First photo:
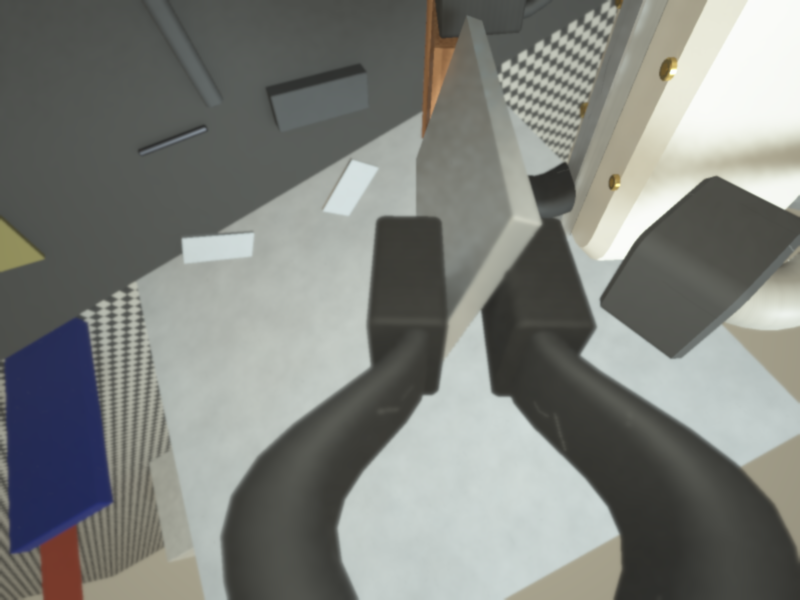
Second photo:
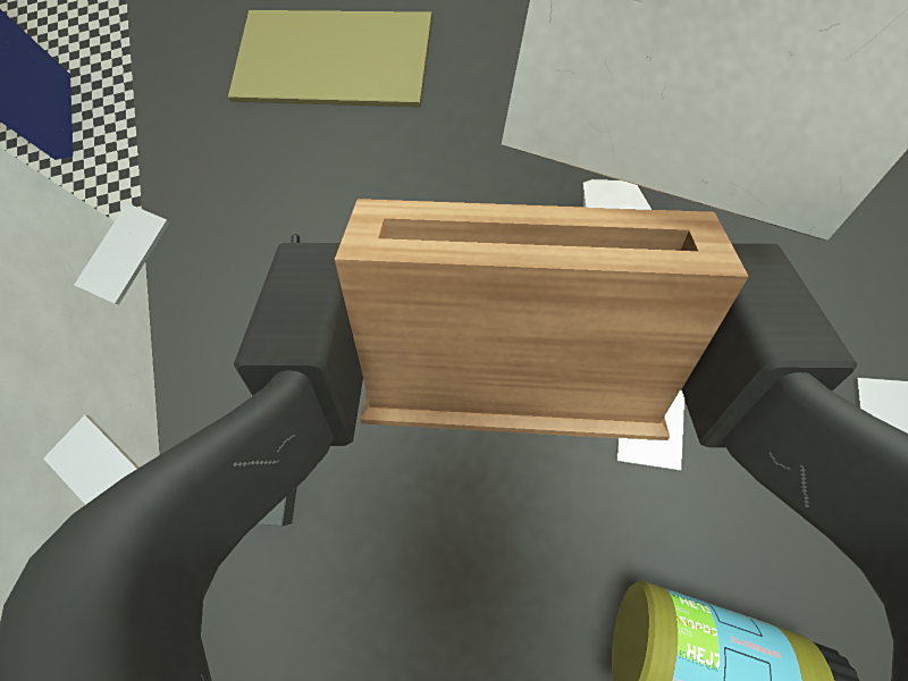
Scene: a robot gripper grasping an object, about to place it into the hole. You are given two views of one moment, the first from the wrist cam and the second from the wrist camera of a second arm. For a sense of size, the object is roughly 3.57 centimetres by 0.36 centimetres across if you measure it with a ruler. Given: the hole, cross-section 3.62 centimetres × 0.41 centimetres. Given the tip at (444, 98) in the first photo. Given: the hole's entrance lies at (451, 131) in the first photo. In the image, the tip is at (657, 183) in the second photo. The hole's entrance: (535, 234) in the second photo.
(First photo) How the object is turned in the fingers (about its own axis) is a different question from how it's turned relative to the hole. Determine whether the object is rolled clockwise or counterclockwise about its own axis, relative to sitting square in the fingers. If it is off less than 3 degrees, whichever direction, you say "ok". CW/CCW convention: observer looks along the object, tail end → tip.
clockwise

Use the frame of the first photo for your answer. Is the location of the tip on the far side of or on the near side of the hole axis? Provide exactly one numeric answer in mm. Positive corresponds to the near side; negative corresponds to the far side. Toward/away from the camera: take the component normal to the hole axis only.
+13.3

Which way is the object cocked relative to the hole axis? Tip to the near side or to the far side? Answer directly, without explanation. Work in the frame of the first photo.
far side

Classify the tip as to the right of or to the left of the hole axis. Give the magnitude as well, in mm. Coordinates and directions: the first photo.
1.2 mm left

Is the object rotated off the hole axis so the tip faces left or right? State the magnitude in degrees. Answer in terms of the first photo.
1 degree left

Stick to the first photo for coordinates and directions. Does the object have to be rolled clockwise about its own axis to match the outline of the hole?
no

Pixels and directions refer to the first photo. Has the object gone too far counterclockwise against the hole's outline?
No
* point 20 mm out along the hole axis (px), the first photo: (453, 180)
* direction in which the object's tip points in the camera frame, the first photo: [0.02, -0.78, 0.63]
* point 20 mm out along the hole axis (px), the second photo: (565, 33)
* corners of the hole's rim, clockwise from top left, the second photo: (384, 218), (689, 230), (698, 251), (378, 238)
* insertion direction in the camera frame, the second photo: [0.00, 0.66, 0.75]
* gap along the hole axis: 5.1 mm
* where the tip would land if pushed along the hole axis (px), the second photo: (643, 223)
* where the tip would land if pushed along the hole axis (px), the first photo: (444, 86)
